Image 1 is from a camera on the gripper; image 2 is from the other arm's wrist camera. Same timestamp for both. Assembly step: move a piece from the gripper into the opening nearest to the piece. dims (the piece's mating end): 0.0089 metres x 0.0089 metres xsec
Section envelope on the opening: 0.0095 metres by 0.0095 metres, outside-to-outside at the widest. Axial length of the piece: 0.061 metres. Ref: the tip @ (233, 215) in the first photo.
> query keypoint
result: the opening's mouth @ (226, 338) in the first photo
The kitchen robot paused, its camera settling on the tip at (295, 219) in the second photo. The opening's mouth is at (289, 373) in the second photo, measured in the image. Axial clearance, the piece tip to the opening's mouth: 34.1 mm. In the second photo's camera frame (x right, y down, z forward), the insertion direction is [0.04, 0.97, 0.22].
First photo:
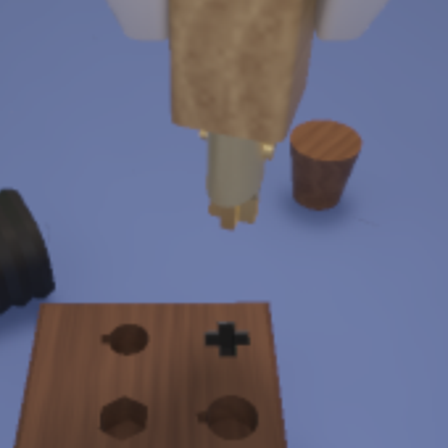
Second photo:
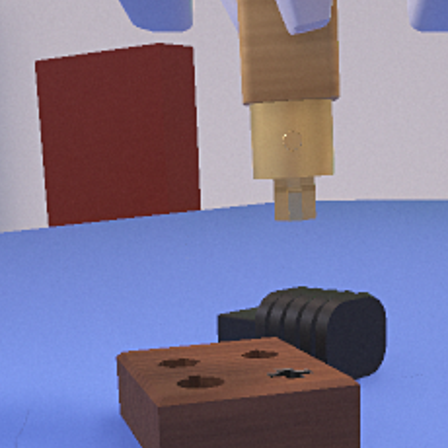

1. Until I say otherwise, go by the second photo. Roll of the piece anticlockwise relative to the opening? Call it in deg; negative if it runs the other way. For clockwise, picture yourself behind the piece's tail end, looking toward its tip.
-18.7
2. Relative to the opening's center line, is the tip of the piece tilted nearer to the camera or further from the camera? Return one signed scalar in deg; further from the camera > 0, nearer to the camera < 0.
0.2
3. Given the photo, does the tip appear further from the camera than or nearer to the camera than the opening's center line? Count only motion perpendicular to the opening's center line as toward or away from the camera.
further
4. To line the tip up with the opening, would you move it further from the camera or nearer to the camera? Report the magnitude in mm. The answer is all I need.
nearer, 1.0 mm
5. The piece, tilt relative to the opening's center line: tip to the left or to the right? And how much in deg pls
right, 1.0°
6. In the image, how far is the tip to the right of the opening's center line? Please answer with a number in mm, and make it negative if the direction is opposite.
2.1
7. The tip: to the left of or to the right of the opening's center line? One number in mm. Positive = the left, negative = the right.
-2.1
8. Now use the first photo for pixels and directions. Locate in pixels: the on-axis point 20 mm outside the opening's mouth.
(231, 276)
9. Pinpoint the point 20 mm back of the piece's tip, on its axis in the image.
(238, 126)
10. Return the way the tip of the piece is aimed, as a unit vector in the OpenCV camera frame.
[0.00, 0.67, 0.74]
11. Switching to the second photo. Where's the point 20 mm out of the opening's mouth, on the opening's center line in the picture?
(287, 285)
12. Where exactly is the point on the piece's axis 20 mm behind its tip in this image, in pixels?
(291, 125)
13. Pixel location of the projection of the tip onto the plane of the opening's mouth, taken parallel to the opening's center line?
(299, 372)
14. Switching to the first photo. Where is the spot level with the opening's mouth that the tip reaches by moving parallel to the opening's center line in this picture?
(225, 330)
